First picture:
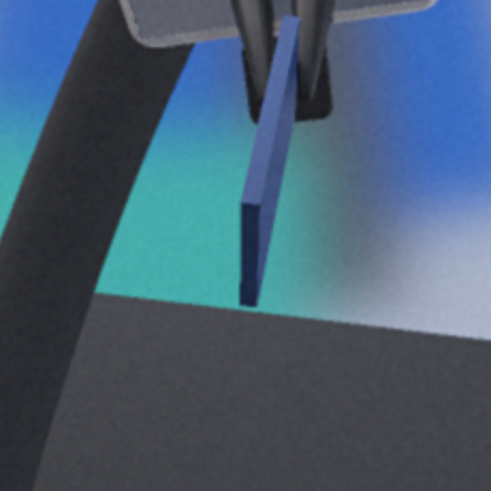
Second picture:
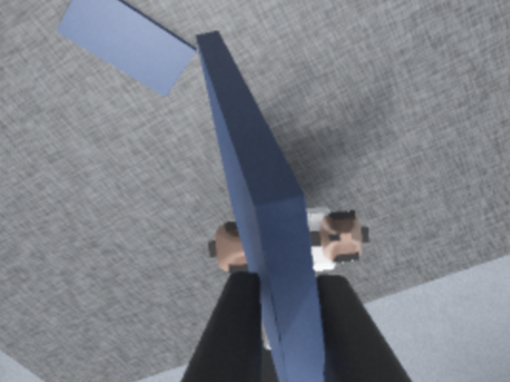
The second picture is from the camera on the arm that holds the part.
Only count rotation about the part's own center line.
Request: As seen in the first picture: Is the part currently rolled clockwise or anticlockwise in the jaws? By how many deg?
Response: Clockwise, 12 degrees
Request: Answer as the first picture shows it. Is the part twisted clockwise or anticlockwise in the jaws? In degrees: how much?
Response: Clockwise, 12 degrees
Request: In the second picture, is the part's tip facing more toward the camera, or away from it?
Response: Away
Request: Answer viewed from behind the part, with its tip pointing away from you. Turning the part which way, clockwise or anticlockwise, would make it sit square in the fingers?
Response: Clockwise
